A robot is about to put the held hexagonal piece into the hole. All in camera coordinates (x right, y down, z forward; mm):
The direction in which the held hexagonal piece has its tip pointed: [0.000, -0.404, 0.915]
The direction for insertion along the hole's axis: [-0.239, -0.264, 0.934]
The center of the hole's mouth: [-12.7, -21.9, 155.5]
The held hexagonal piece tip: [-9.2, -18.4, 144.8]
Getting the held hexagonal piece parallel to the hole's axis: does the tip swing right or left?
left

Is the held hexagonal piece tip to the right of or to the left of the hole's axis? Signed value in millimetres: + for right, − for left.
0.8

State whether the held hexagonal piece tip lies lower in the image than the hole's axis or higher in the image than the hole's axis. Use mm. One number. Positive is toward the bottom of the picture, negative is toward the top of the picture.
0.5

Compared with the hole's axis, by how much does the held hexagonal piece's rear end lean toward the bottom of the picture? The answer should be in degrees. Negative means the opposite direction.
8
